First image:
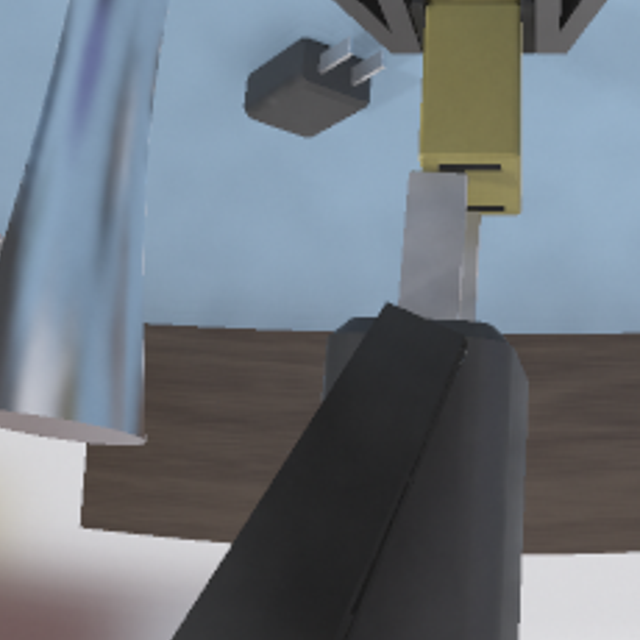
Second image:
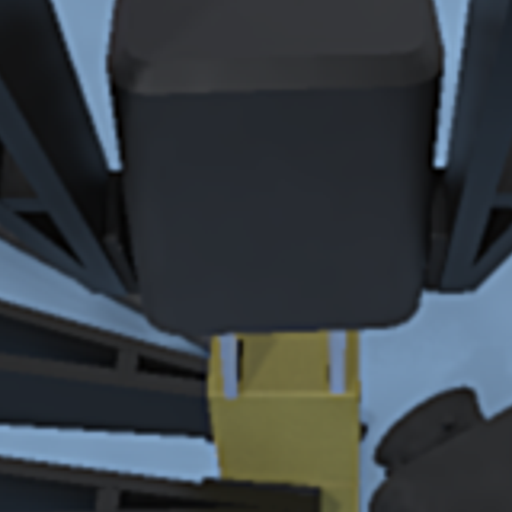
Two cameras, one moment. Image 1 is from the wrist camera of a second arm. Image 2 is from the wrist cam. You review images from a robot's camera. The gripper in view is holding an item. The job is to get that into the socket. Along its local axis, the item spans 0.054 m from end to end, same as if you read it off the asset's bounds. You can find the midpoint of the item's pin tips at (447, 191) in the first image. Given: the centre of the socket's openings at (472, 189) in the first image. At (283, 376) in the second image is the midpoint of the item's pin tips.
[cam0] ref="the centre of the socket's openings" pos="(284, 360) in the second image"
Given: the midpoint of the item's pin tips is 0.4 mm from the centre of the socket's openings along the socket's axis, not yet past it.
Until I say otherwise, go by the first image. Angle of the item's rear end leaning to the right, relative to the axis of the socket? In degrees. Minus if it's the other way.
-2

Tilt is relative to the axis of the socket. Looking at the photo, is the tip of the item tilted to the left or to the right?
To the right.

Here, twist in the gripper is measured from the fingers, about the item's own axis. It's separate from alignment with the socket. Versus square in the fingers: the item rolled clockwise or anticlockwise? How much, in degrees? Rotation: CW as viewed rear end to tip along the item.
Anticlockwise, 3 degrees

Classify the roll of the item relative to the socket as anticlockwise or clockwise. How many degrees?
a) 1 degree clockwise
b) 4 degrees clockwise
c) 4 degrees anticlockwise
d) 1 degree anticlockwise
c

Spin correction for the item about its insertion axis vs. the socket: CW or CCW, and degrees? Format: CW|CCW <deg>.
CW 4

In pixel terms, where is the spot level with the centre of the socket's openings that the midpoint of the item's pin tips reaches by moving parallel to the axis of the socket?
(447, 188)

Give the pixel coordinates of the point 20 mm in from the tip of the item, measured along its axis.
(435, 365)

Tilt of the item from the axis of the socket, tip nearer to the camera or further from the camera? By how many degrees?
Nearer, 2 degrees

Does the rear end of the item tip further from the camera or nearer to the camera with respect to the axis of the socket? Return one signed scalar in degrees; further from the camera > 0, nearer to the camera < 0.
2

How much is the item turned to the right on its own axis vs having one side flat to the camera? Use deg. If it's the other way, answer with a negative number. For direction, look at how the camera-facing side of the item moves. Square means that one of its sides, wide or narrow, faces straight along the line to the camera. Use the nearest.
-9

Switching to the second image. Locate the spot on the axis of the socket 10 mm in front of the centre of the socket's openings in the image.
(281, 306)

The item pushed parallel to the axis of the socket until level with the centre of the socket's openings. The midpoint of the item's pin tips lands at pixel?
(283, 379)

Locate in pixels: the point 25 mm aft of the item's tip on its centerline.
(279, 234)
